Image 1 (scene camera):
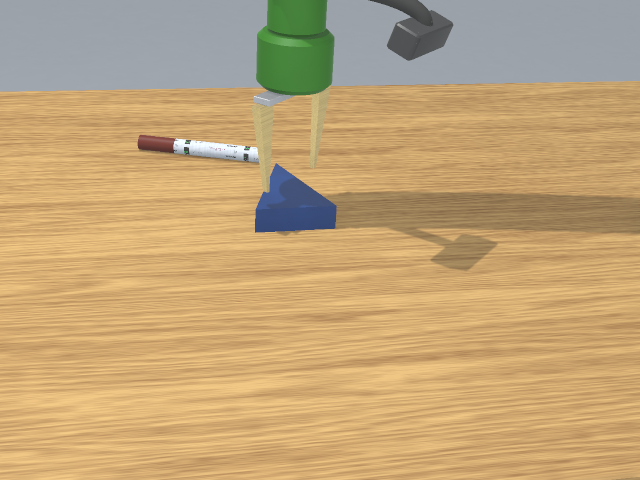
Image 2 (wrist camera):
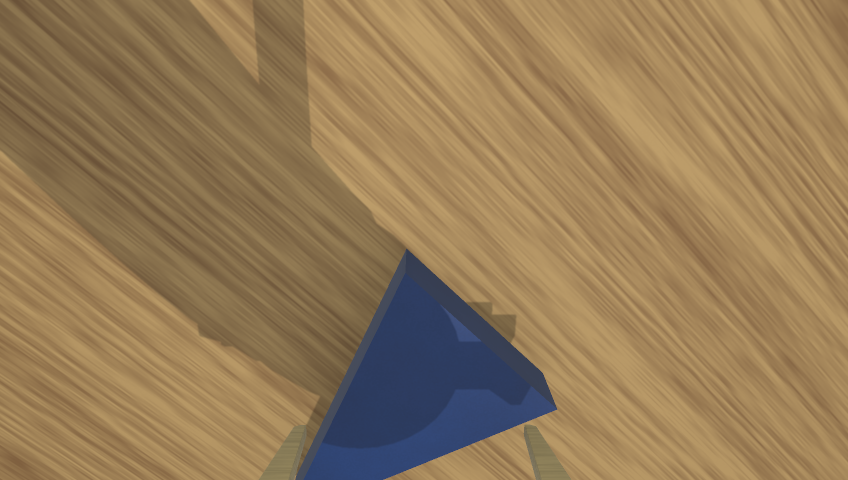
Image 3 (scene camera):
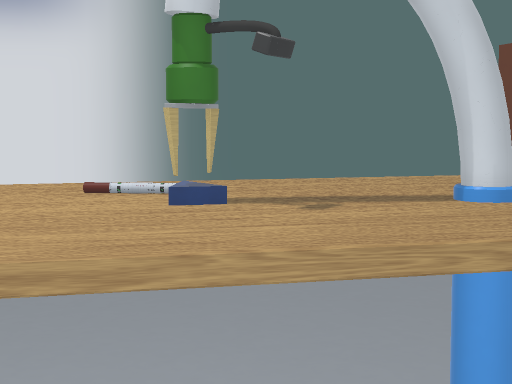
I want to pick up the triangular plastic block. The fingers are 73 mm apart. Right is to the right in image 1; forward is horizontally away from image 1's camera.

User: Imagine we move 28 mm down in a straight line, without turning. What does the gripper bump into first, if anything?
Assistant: The triangular plastic block
